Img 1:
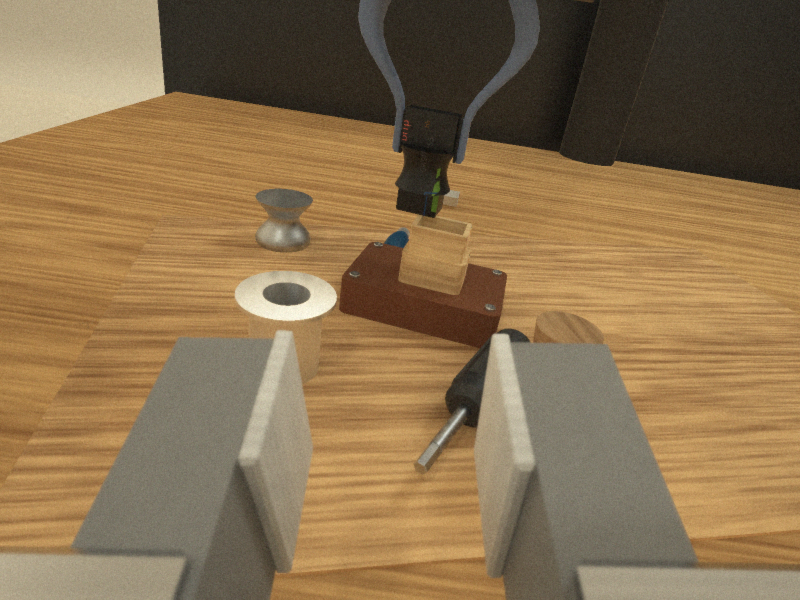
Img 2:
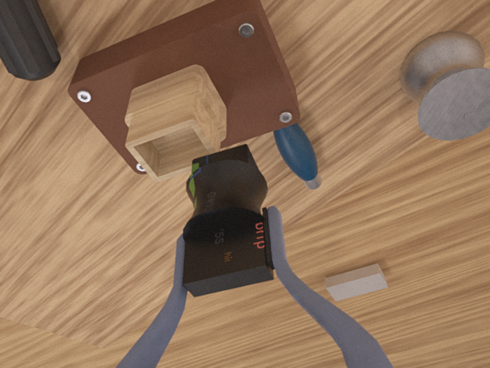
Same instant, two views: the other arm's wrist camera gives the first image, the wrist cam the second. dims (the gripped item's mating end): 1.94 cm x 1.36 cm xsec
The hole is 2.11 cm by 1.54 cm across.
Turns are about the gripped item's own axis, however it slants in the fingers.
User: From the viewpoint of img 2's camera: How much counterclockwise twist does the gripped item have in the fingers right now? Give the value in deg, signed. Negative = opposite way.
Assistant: -4

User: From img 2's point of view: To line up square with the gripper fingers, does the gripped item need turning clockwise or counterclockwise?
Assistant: counterclockwise

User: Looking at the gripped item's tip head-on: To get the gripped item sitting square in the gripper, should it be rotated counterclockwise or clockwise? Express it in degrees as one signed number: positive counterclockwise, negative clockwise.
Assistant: -4

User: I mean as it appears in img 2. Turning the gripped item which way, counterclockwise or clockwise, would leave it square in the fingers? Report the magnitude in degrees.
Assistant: 4 deg counterclockwise
